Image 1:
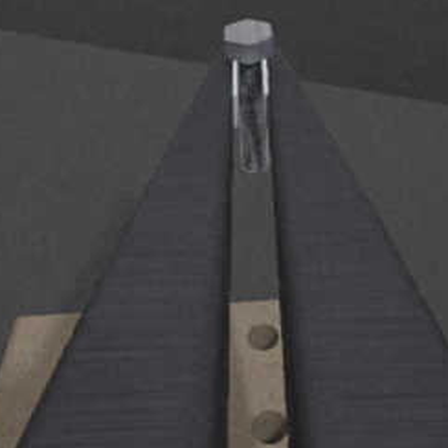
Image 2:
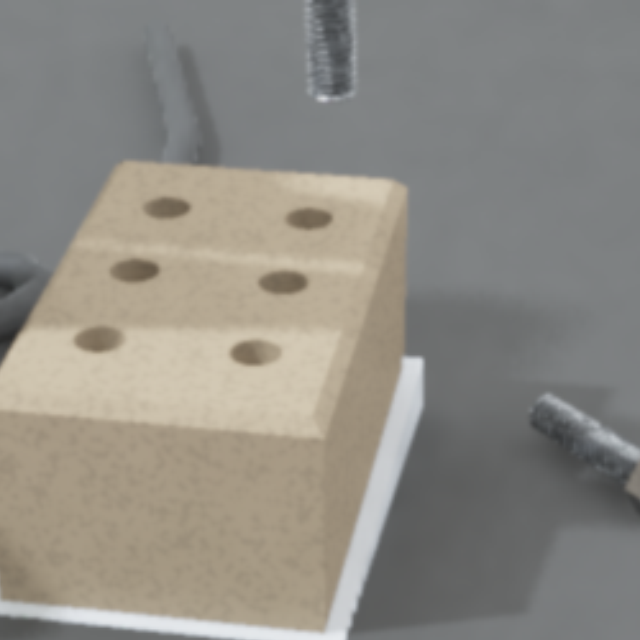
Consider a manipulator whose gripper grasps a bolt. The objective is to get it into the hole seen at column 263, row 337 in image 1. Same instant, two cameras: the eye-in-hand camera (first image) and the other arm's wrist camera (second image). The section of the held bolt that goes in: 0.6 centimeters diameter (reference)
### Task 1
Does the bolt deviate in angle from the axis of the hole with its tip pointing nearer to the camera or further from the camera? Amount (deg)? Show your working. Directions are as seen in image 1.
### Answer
If it were straight, the bolt would be seen about 55° from end-on
It's seen about 53° from end-on
Its tail end leans 55 - 53 = 2° nearer to the camera, so its tip points further from the camera
Answer: further, 2 deg
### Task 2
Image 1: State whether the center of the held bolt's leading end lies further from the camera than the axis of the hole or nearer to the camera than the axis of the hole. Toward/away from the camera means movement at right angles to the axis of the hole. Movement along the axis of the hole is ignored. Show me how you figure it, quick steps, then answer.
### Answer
Image 1: tip at (255, 165), hole at (263, 337)
Image 2: tip at (332, 93), hole at (255, 352)
Let g be the gap along the axis, d the offset away from image 1's camera, and s the offset to the right in image 1
s ≈ -0.5 mm
In image 1 it looks 33.1 mm out along the axis: 0.69 g + 0.73 d = 33.1
In image 2 it looks 31.3 mm out along the axis: 0.87 g - 0.12 d - 0.48 s = 31.3
Solving: g = 37.1 mm, d = 10.3 mm
Answer: further
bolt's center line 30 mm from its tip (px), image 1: (248, 41)
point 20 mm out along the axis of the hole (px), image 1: (260, 263)
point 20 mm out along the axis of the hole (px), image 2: (252, 215)
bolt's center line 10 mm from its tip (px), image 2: (330, 13)
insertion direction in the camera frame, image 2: [0.01, 0.79, 0.61]
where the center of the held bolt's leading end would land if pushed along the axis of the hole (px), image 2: (332, 358)
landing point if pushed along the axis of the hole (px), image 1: (259, 300)
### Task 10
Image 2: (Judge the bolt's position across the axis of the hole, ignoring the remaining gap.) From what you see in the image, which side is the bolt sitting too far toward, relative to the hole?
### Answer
The right
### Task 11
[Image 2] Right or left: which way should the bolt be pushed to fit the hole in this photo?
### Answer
It should be pushed to the left.
